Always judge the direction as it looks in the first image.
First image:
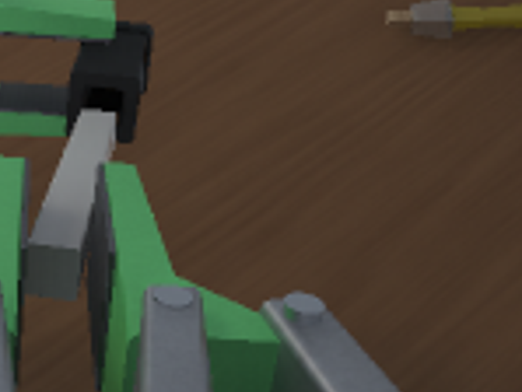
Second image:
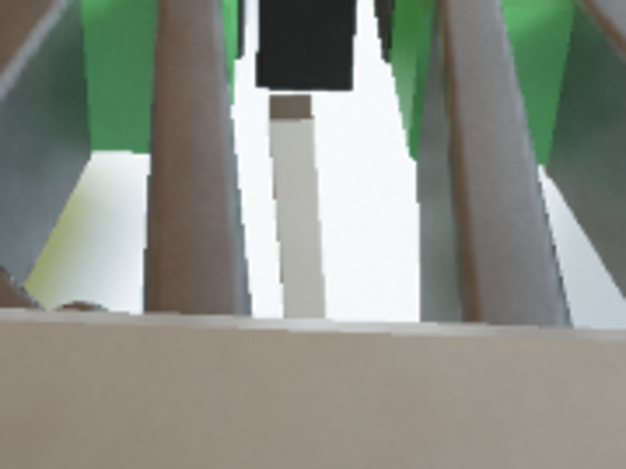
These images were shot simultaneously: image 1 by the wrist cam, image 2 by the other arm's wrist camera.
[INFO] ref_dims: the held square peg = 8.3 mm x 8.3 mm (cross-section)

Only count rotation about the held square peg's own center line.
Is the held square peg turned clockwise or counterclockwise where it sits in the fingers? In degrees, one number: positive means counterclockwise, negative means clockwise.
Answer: -1

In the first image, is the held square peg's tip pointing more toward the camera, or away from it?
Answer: Away
